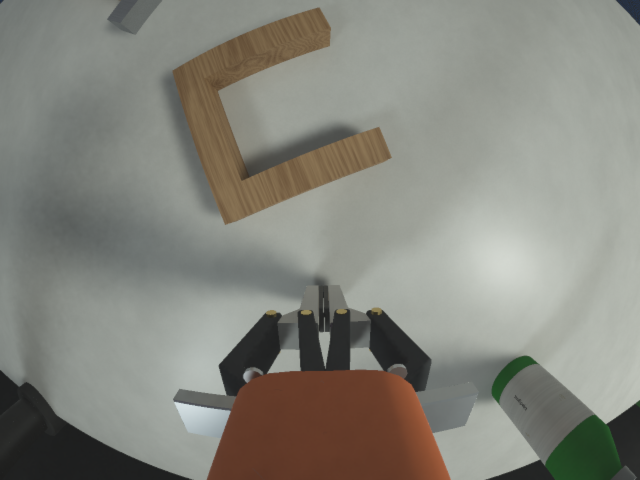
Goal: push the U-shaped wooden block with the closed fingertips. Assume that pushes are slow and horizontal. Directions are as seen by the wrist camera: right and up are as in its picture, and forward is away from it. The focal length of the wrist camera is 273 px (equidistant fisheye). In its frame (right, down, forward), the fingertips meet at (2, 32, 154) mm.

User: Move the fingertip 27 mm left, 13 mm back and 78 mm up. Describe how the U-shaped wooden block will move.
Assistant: It slides along with almost no turn.
